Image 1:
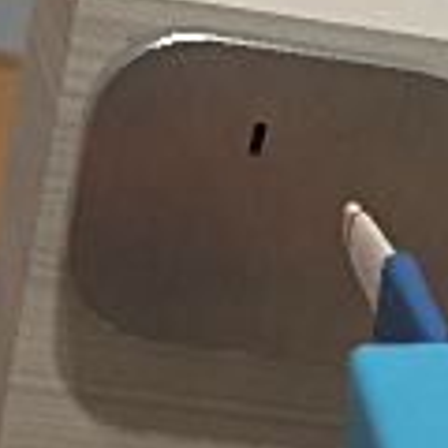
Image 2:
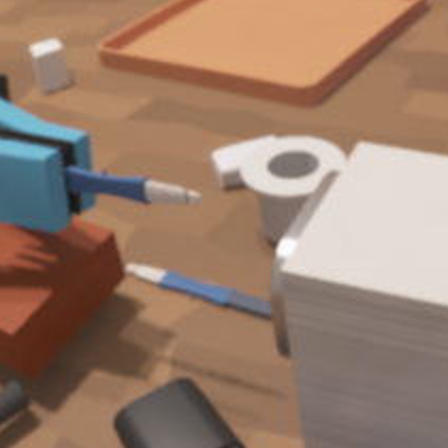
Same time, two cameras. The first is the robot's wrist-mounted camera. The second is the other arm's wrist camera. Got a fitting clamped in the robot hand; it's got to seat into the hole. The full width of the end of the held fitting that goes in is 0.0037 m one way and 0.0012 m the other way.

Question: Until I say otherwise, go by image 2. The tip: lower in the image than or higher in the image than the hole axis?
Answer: higher
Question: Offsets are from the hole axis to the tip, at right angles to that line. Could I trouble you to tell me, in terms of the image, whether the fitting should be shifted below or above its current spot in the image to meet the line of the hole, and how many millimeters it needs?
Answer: Below, 1.5 mm
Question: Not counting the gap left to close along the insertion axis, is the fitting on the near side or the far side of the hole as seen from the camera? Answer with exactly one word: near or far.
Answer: near
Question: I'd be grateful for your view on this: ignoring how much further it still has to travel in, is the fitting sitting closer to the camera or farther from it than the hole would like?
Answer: closer
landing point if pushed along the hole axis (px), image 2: [311, 220]
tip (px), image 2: [199, 199]
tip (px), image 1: [347, 216]
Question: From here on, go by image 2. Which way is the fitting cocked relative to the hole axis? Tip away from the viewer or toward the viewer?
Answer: toward
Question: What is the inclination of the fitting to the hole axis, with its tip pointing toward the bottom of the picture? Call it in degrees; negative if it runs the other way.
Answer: -1
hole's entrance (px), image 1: [257, 139]
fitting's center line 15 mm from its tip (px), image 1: [389, 290]
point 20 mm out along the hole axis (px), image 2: [240, 213]
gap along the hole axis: 0.0310 m
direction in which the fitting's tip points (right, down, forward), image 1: [-0.01, -0.32, 0.95]
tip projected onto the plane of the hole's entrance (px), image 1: [270, 117]
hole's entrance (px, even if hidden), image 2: [313, 227]
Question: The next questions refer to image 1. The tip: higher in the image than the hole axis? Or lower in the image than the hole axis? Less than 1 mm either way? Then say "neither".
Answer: higher
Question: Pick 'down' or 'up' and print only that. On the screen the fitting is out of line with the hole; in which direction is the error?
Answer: up
